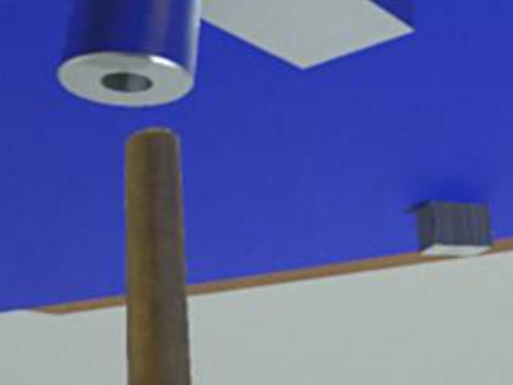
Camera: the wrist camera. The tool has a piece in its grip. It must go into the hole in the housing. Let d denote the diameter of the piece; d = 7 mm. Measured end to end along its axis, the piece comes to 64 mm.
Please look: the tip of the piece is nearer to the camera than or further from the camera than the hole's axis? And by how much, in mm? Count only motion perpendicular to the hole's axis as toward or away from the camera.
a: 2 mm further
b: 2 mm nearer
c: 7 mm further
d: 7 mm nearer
d
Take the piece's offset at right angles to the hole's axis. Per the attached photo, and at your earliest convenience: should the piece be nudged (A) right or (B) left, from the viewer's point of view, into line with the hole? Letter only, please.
B
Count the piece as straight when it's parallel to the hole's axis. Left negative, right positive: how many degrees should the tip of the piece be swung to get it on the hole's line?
8°
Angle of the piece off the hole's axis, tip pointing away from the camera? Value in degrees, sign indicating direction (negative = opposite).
-1
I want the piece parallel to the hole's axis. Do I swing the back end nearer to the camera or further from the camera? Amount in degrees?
Nearer, 1 deg
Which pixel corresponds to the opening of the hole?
(126, 82)
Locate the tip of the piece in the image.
(151, 132)
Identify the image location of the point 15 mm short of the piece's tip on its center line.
(155, 252)
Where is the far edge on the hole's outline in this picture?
(125, 92)
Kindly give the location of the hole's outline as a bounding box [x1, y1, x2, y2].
[99, 72, 153, 92]
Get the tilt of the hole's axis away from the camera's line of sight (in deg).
68 deg
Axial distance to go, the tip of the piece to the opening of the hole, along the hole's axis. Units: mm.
10 mm
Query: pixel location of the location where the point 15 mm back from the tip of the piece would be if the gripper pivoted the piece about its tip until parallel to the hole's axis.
(137, 252)
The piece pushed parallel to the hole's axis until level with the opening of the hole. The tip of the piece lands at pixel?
(160, 65)
